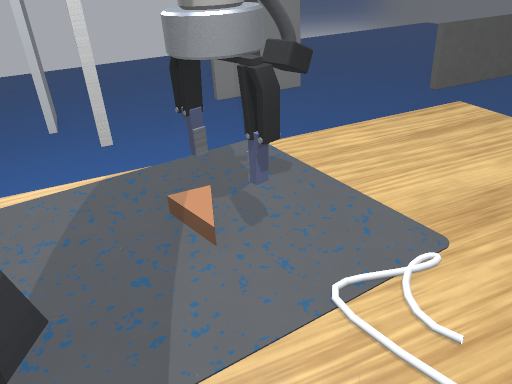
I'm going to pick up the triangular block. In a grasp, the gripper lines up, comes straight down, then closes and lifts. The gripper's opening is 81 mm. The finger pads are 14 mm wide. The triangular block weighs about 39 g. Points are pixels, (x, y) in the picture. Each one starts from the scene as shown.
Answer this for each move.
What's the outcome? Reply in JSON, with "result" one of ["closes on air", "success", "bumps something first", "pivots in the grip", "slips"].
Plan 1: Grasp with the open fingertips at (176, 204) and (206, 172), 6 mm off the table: {"result": "bumps something first"}
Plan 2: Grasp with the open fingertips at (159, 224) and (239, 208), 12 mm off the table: {"result": "success"}
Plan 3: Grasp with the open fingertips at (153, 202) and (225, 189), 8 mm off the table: {"result": "closes on air"}
